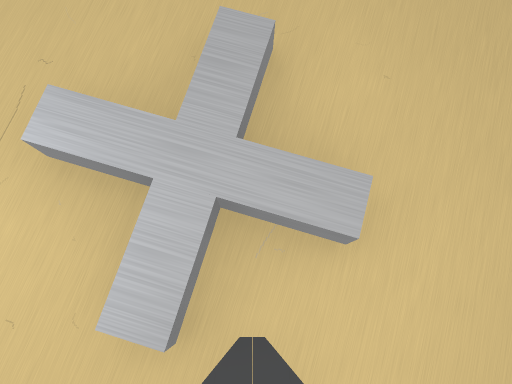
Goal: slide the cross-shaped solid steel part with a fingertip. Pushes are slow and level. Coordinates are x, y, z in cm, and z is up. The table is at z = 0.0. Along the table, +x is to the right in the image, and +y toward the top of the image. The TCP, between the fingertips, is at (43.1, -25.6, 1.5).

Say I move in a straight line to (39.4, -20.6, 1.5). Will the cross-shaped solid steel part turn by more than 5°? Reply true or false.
true

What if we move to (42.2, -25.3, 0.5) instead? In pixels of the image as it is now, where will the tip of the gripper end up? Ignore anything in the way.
(229, 340)

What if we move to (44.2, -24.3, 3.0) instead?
(284, 315)
